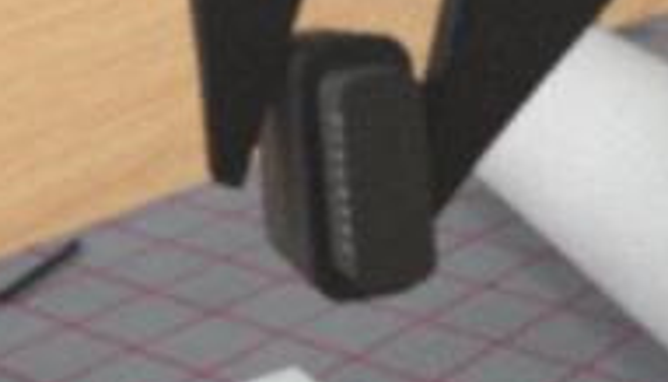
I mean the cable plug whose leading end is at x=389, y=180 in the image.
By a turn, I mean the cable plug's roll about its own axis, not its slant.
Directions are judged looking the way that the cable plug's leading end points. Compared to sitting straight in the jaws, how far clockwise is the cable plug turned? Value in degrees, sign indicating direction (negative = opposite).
22

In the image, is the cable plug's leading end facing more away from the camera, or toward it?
Toward

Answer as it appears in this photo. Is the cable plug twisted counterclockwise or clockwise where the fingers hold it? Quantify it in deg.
Counterclockwise, 22°

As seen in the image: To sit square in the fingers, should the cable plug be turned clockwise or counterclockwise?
Clockwise
